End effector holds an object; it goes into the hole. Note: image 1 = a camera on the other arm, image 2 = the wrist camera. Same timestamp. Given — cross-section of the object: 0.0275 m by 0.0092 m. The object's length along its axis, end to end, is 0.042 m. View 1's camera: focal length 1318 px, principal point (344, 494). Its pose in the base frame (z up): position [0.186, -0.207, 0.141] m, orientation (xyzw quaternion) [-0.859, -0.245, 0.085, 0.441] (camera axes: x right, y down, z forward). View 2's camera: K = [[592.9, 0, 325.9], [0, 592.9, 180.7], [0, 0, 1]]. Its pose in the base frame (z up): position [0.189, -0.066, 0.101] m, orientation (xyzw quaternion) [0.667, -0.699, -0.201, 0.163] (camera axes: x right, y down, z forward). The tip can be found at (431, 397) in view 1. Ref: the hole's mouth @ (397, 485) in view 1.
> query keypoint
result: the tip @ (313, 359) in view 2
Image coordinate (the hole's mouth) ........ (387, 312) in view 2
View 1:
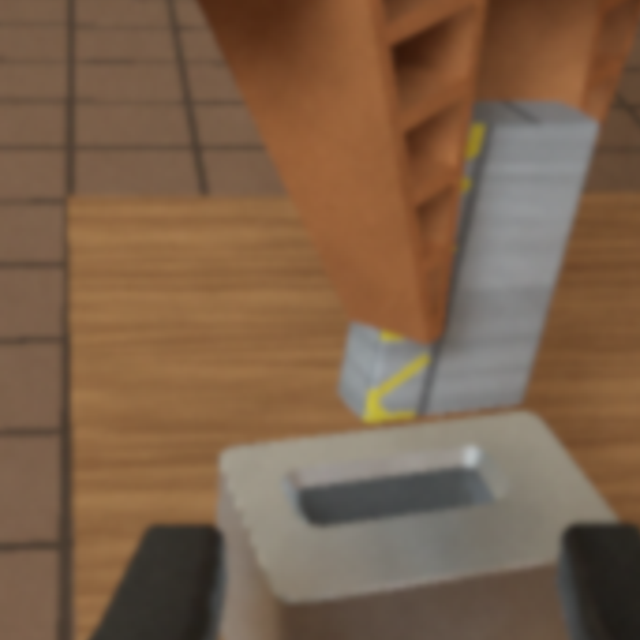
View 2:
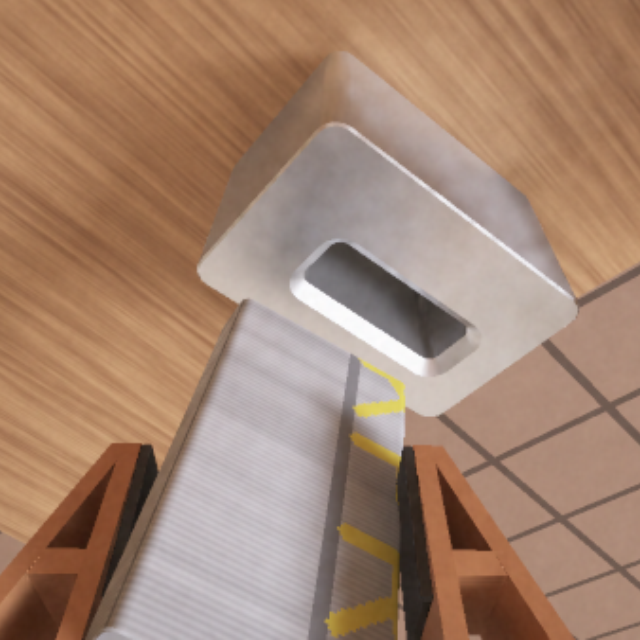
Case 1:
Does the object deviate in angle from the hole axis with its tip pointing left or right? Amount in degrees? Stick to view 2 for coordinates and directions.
right, 6°

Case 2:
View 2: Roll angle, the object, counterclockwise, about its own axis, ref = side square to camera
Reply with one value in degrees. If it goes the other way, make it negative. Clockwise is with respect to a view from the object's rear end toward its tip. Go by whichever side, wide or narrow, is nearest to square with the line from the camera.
-20

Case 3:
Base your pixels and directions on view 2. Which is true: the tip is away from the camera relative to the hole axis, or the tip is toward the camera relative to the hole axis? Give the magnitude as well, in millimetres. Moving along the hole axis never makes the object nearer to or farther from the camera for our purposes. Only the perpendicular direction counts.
away, 2 mm

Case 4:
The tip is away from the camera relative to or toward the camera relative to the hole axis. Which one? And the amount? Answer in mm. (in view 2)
away, 2 mm

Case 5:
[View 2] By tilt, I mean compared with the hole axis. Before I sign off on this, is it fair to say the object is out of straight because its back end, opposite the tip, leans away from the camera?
No

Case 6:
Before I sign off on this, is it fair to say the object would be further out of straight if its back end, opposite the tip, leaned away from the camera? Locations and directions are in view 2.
No

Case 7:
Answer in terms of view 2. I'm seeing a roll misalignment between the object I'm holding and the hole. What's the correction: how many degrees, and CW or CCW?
9° CW

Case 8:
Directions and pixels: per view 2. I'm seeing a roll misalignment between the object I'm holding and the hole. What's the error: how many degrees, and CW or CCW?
9° CCW

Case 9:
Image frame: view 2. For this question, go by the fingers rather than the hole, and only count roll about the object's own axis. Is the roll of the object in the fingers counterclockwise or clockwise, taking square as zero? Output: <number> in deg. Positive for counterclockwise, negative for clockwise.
-29

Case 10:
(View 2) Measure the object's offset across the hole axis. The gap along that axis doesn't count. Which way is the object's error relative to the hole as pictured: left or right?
Left

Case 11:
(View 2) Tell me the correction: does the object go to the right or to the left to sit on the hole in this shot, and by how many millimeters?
To the right, 11 millimeters
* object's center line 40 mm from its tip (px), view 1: (495, 127)
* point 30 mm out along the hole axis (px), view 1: (418, 296)
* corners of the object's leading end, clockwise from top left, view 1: (333, 389), (493, 373), (526, 404), (363, 423)
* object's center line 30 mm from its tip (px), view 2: (266, 570)
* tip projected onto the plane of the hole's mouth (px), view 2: (316, 319)
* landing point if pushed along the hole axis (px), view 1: (425, 445)

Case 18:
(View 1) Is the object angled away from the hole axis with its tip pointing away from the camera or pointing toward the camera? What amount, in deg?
toward, 4°

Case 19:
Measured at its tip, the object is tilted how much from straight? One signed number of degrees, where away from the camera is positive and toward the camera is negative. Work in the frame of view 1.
-4°

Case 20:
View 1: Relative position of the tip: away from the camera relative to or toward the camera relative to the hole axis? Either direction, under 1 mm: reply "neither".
away
